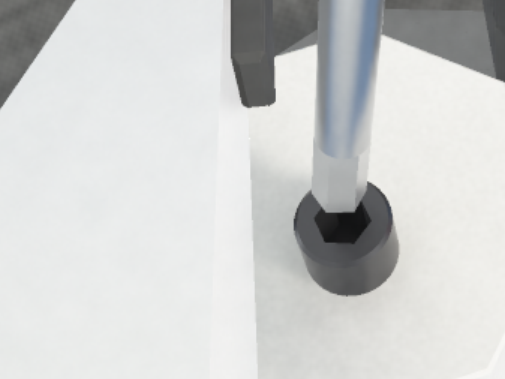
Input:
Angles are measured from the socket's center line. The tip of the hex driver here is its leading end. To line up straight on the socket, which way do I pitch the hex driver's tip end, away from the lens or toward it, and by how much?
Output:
Away from the lens, 3°
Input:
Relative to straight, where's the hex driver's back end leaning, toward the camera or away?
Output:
It's leaning away from the camera.
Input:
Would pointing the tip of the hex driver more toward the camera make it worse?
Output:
Yes
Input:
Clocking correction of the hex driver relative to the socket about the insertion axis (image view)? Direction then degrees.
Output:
CW 11 deg
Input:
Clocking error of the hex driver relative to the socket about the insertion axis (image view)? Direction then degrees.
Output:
CCW 11 deg
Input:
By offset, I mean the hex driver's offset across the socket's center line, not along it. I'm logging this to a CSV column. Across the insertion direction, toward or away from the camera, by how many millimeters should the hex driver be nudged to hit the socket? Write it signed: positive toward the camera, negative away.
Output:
1.2
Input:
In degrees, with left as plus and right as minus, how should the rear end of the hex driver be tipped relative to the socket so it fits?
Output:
+11°
